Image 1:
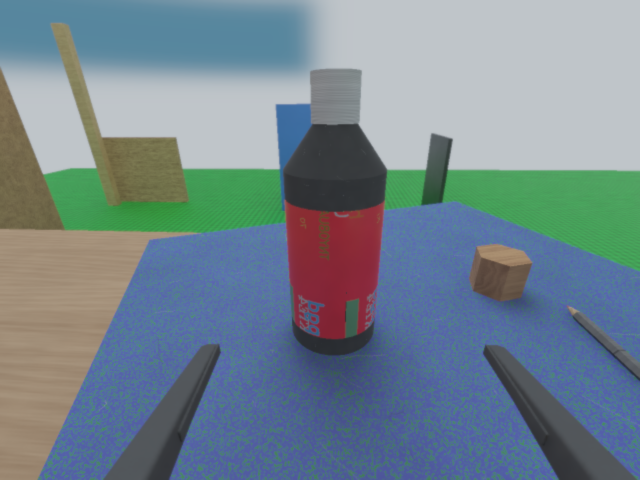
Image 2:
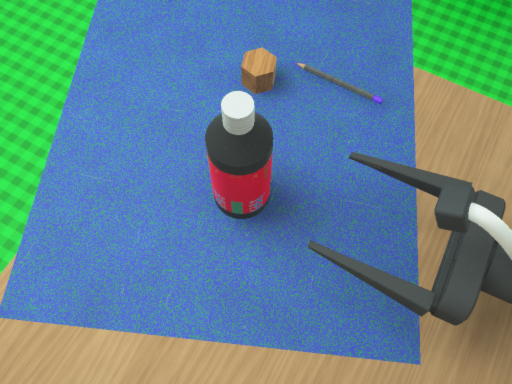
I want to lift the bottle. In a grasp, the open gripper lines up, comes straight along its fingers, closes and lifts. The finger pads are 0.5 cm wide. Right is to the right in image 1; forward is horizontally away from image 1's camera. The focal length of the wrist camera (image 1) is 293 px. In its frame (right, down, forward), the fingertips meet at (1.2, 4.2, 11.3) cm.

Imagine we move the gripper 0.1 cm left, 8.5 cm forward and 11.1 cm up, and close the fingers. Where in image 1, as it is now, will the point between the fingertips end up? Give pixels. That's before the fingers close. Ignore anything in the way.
(339, 47)

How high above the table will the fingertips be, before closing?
18.2 cm

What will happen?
The fingers miss it, and close on air.

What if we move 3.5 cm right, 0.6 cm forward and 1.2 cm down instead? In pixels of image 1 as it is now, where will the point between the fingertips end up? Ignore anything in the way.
(431, 359)

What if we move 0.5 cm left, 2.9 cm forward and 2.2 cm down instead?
(334, 338)

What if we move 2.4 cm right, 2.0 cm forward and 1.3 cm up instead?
(402, 289)

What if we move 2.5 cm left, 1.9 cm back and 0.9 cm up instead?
(278, 371)

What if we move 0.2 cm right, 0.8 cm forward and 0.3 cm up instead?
(355, 327)

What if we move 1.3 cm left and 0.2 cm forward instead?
(317, 345)

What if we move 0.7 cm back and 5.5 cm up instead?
(360, 219)

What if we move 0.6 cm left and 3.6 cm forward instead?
(331, 294)
